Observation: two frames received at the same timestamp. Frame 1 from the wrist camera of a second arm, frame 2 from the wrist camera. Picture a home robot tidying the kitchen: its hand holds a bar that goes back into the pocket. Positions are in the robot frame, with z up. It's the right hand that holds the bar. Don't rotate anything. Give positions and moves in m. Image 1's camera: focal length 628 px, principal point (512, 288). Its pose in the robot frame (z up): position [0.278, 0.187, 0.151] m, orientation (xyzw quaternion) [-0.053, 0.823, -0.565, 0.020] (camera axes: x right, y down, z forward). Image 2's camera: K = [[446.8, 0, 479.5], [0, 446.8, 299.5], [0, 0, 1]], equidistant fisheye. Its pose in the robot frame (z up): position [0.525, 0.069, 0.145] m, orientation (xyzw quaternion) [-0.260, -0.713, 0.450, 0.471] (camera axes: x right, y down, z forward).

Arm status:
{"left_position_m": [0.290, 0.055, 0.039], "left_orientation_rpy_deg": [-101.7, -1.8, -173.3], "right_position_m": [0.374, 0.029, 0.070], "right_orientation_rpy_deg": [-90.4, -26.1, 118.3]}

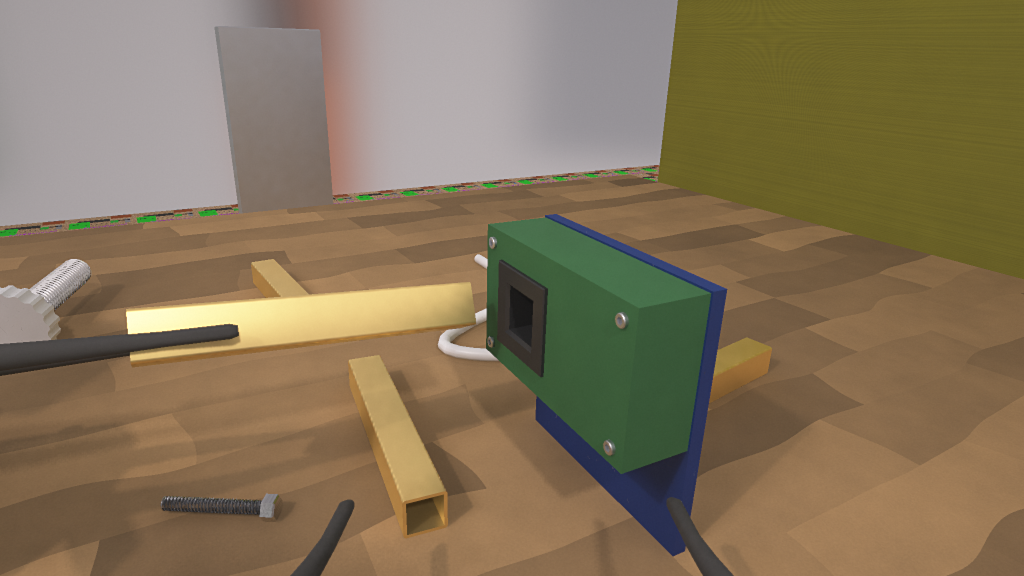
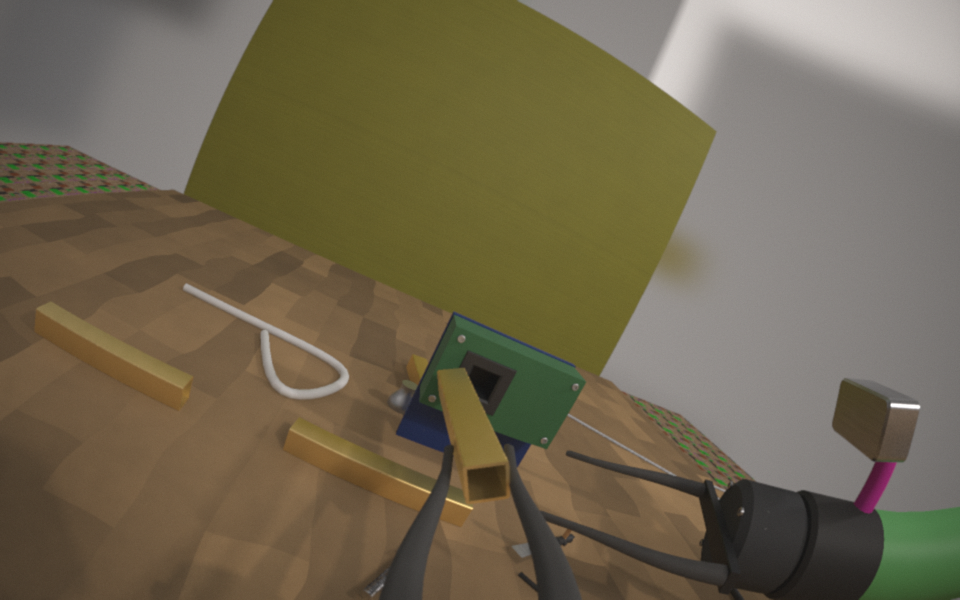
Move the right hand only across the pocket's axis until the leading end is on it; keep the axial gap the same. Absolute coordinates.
[0.364, 0.044, 0.071]
